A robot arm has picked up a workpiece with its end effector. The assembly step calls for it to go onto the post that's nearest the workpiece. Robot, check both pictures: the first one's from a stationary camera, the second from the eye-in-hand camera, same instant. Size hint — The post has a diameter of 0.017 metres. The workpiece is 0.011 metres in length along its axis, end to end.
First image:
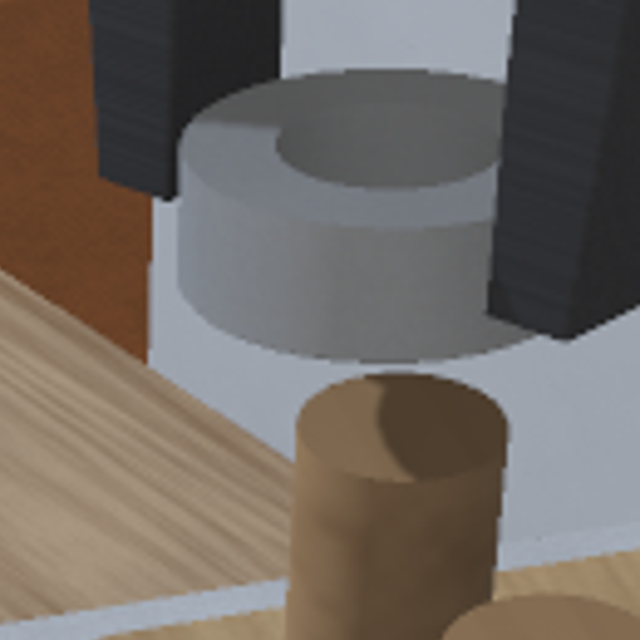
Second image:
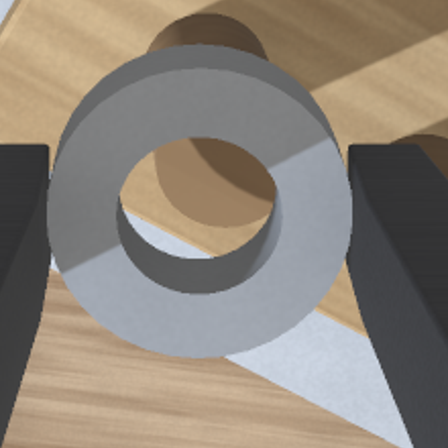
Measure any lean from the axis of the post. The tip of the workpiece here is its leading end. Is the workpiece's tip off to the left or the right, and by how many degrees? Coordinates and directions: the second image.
The right, 3°
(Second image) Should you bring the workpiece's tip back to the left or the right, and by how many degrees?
The left, 3°
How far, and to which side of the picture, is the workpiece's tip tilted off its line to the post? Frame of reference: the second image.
3° to the right
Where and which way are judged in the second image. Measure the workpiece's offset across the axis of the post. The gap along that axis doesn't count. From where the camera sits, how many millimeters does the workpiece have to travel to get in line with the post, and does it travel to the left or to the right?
4 mm, to the right
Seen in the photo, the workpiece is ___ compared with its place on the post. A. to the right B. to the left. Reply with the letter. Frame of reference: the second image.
B
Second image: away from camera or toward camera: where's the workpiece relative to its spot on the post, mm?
toward camera, 2 mm
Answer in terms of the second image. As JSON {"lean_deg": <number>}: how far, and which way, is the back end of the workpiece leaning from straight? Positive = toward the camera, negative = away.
{"lean_deg": 5}
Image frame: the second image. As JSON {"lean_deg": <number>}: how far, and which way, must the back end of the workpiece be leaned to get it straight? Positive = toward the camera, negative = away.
{"lean_deg": -5}
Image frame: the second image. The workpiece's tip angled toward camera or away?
away
